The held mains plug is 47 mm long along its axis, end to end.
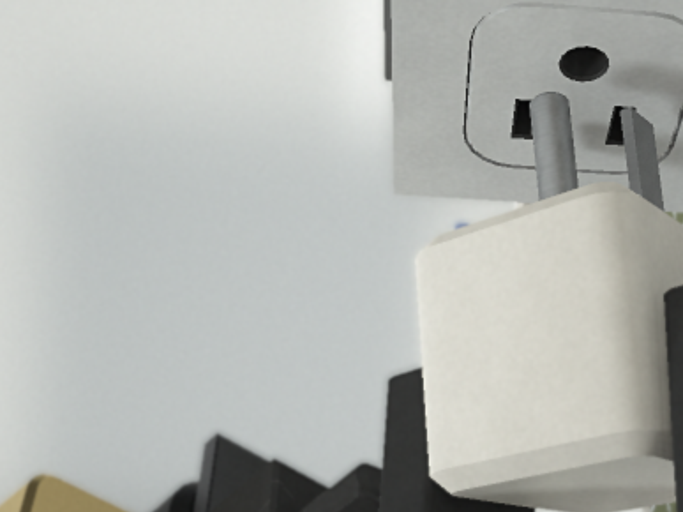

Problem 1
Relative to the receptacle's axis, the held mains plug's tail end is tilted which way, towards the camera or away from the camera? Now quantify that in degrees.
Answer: 13° away

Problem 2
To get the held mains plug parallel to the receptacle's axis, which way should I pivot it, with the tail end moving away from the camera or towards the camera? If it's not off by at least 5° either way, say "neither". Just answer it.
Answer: Towards

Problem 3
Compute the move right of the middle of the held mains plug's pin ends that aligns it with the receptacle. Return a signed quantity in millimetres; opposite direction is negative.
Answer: 1

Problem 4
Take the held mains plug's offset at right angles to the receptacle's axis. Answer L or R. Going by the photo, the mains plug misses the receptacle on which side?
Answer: L

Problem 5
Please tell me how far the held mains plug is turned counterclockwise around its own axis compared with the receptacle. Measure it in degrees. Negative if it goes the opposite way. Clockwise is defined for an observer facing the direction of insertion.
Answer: 38

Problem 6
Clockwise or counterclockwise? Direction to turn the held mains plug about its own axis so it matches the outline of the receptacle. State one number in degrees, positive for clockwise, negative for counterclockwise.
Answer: 38

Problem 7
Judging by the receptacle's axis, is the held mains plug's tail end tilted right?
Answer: Yes

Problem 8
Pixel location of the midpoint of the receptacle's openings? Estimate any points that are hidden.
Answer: (577, 96)

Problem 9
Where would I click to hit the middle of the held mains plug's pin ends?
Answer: (572, 116)

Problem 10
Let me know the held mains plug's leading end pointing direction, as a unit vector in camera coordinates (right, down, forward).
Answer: [-0.09, -0.96, 0.26]

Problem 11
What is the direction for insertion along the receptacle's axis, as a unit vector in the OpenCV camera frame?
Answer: [0.00, -0.88, 0.47]

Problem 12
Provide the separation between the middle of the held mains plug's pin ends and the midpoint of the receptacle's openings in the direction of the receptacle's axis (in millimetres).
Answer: 4

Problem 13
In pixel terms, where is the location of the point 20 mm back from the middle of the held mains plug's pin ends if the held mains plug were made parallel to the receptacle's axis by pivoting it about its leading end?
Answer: (575, 250)

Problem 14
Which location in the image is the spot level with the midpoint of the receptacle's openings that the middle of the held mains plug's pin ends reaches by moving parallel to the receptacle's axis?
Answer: (572, 91)

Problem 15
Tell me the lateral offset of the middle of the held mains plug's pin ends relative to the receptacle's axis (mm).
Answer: 1
